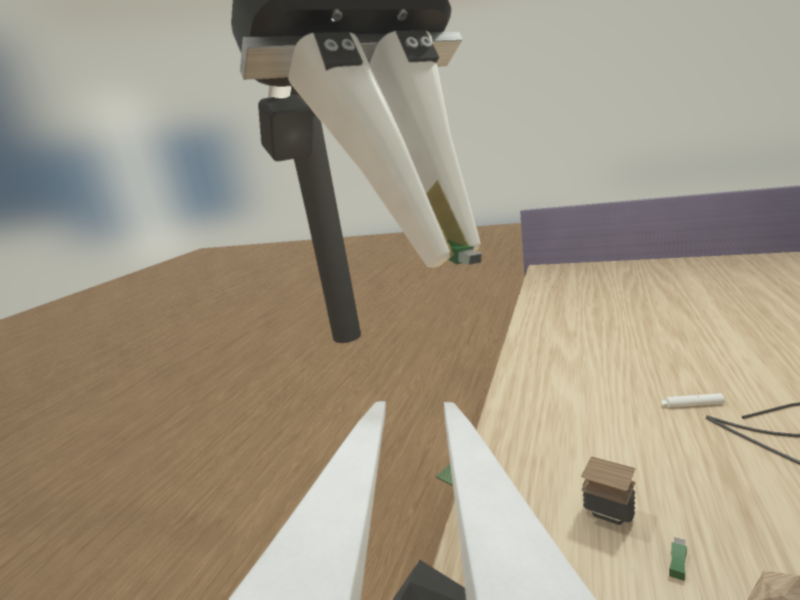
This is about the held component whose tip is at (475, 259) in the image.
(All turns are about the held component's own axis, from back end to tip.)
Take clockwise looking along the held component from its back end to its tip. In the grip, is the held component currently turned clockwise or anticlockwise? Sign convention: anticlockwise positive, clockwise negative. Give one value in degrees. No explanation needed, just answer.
6
